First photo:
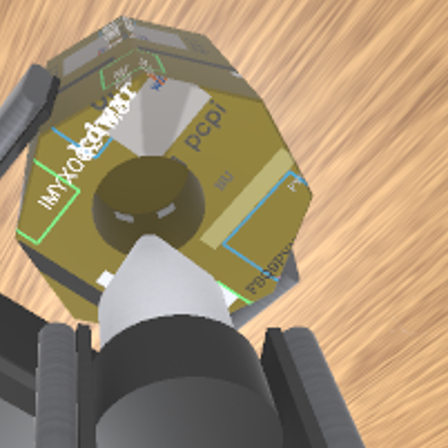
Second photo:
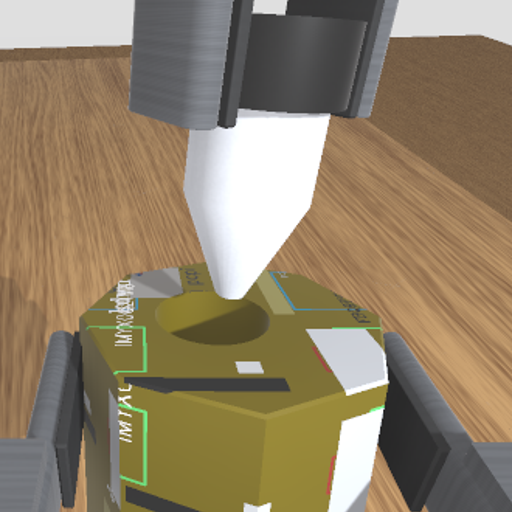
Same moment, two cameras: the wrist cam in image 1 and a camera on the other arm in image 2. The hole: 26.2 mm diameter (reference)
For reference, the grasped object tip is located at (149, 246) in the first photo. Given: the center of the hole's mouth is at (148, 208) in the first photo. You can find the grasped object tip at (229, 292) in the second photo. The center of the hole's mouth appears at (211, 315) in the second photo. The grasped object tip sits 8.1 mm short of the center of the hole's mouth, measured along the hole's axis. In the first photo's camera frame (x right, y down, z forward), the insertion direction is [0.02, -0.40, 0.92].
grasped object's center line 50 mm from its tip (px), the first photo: (182, 422)
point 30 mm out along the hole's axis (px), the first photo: (165, 275)
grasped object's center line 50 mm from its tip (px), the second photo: (269, 45)
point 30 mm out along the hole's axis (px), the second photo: (218, 188)
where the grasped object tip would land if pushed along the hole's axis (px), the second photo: (227, 325)
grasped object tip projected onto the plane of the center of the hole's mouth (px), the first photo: (145, 229)

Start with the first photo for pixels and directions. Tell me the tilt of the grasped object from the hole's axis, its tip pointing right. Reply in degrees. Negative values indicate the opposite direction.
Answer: +1.3

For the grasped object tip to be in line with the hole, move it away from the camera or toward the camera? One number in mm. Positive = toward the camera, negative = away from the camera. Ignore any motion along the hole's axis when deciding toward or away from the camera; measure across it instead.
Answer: +5.2

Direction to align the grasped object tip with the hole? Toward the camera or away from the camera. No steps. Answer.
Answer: toward

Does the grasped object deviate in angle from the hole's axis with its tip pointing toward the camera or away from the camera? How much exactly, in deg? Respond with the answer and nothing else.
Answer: toward, 6.2°

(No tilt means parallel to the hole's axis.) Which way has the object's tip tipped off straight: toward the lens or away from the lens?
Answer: Toward the lens, by 6.2°.

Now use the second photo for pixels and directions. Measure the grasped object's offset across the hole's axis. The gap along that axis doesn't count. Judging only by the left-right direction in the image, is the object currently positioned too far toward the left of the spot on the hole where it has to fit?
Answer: No
